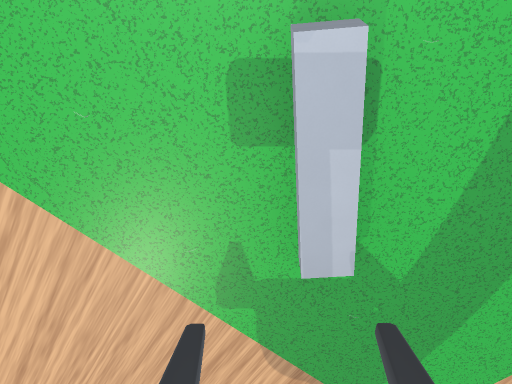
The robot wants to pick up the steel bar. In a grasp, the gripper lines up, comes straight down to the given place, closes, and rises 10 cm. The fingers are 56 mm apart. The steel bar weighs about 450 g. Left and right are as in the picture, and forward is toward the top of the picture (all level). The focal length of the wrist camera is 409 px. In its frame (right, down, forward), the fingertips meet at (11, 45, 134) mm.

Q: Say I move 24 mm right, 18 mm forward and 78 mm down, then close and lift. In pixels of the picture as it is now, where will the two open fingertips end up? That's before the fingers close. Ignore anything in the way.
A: (271, 167) and (391, 166)

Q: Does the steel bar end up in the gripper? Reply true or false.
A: true

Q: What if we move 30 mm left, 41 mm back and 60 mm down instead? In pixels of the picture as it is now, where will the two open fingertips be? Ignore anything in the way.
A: (164, 286) and (275, 286)
